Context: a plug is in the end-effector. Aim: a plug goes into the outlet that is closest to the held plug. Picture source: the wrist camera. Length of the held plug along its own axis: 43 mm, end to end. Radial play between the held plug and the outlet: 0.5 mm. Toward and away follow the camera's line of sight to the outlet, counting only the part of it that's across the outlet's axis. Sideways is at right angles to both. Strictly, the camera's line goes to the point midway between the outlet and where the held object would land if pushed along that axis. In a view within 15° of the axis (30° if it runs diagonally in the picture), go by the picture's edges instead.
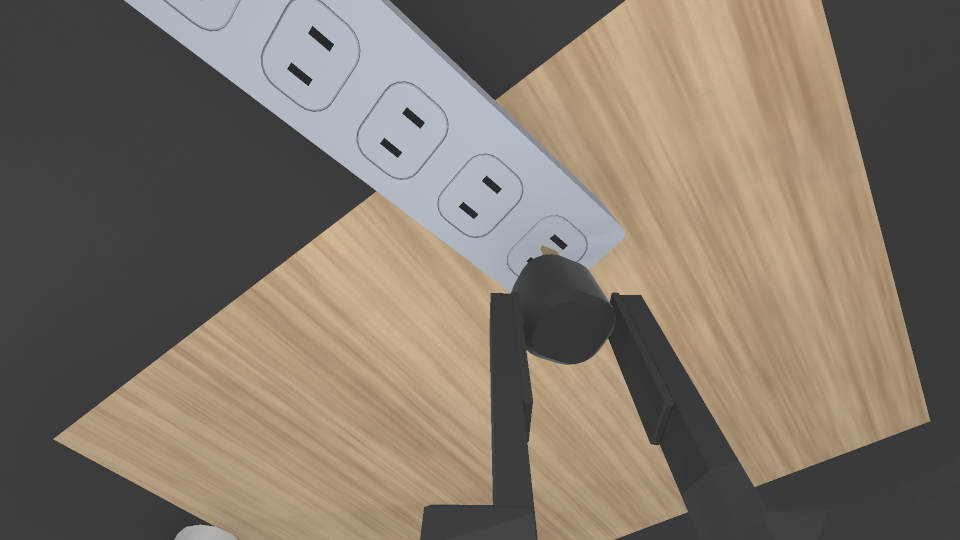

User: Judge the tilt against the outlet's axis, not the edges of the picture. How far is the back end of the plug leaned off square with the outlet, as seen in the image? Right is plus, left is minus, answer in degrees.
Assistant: 3°
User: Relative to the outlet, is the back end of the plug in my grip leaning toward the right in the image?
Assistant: Yes
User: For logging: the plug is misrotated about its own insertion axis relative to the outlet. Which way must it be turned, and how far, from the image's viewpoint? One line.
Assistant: clockwise 17 degrees
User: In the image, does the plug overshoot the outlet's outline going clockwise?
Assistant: No.
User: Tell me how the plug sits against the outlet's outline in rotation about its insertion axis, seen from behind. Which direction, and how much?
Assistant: Counterclockwise, 17 degrees
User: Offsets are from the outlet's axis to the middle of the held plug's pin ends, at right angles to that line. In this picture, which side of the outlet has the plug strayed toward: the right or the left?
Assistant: It has strayed toward the left.
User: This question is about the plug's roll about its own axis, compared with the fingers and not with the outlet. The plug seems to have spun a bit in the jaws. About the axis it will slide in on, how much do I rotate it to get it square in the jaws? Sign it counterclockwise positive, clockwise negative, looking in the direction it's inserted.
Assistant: 23°
